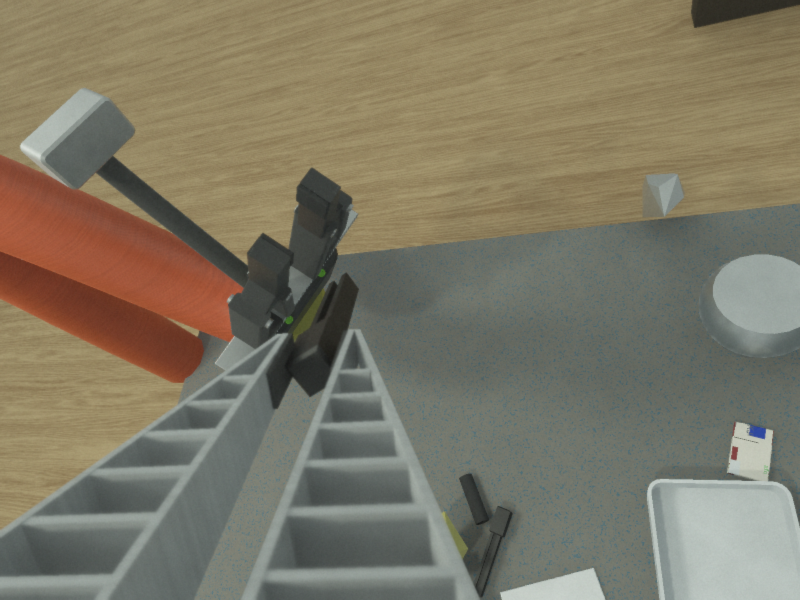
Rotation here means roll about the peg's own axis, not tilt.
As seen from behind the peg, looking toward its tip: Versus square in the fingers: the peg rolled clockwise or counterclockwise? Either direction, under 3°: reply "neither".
counterclockwise
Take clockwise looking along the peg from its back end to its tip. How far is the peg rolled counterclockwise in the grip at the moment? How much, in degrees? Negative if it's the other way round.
29
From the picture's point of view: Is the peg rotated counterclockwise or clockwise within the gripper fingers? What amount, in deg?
counterclockwise, 29°
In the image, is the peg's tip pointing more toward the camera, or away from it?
away
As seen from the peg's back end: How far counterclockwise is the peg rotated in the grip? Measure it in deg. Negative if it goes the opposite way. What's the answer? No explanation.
29
